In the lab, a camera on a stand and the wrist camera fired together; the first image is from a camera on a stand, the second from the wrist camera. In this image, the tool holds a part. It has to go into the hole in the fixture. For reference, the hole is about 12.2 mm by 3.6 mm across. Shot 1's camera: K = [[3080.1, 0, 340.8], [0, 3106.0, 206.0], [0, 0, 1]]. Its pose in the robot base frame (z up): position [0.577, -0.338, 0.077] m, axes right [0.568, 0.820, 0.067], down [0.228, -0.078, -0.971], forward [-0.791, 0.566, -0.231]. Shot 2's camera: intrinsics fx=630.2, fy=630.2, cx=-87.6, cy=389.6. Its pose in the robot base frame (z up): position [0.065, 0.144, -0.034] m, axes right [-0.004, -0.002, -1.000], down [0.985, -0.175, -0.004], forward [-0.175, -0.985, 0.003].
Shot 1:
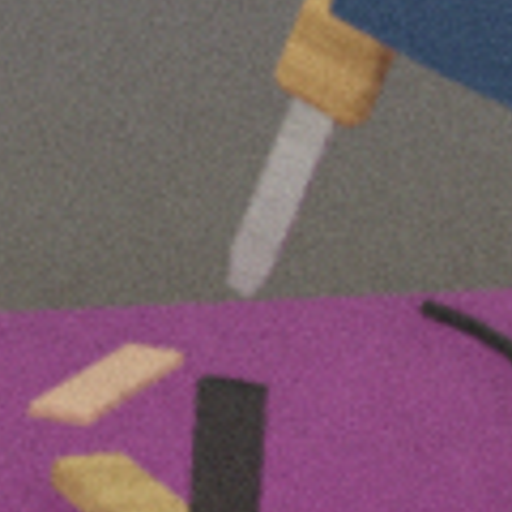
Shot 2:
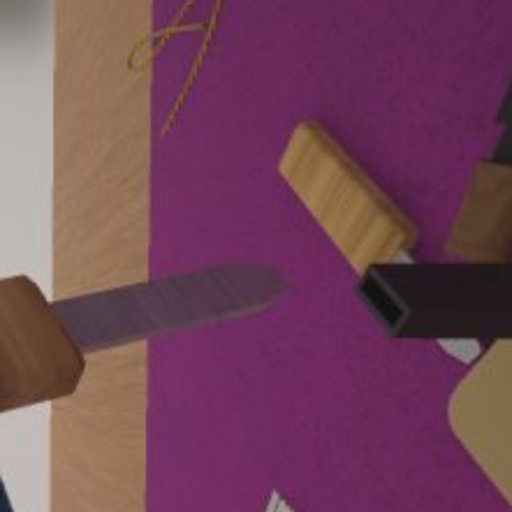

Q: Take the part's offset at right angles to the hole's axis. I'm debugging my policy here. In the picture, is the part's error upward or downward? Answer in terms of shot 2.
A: Upward

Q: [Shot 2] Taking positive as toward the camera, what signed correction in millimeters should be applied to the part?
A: -1.4 mm

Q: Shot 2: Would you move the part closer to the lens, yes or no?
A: No

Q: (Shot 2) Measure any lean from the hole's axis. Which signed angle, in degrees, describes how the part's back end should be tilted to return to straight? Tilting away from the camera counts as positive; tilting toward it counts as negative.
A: +16°

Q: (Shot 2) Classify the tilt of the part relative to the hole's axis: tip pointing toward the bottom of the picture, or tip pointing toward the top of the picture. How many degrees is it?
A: 11° up

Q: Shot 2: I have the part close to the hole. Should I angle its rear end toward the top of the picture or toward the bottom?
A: Top

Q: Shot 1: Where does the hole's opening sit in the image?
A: x=232, y=382

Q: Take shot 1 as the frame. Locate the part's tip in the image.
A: x=239, y=290

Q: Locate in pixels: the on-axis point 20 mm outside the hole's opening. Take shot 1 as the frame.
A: x=237, y=295

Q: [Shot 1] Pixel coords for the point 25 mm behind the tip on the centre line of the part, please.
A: x=281, y=192

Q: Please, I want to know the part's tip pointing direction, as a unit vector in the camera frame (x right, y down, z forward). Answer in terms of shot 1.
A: [-0.38, 0.87, 0.32]

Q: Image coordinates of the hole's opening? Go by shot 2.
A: x=380, y=299

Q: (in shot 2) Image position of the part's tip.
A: x=280, y=278

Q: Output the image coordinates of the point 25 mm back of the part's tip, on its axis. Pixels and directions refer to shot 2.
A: x=165, y=305

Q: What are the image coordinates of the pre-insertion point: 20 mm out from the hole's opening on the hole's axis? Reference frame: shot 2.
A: x=274, y=299

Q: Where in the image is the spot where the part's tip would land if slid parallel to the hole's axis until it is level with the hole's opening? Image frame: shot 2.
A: x=389, y=278

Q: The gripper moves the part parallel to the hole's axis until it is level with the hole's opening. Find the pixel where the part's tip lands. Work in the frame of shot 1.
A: x=234, y=377

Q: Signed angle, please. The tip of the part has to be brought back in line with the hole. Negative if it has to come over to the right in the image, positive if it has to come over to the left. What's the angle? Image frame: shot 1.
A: -18°
